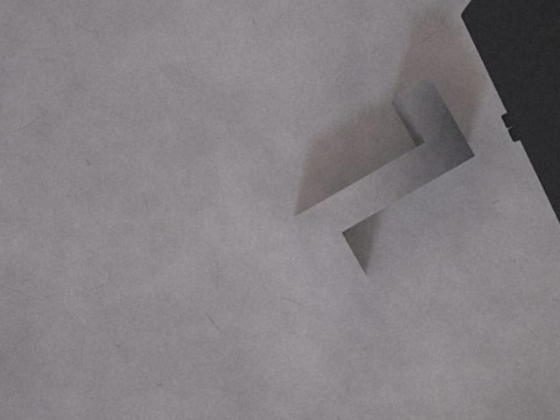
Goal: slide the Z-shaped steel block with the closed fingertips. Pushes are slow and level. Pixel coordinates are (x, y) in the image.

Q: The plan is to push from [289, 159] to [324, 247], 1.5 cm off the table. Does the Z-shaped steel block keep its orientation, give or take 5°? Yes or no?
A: No

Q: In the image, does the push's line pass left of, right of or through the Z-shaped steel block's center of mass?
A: Left of it

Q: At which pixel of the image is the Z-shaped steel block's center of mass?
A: [380, 188]

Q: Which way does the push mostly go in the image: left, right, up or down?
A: down
